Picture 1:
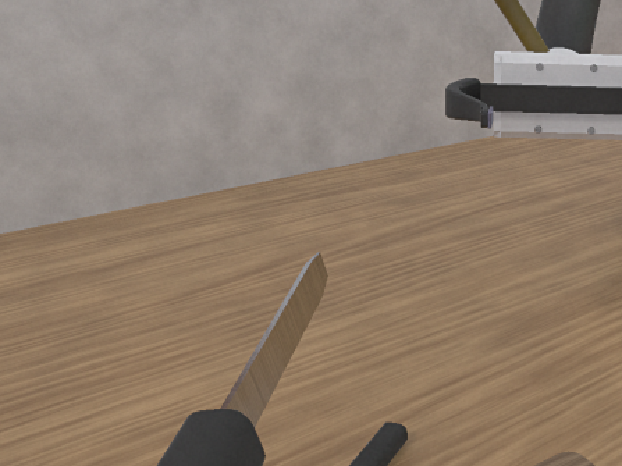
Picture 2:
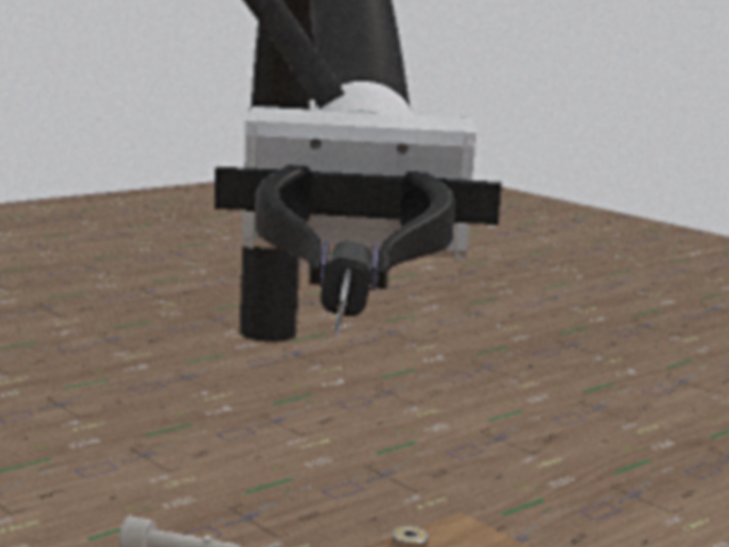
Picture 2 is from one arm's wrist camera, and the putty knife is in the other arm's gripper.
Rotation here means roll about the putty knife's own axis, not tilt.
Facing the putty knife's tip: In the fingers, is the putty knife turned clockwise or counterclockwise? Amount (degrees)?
clockwise, 7.7°

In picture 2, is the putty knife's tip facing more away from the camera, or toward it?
toward

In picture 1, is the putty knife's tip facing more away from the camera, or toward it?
away
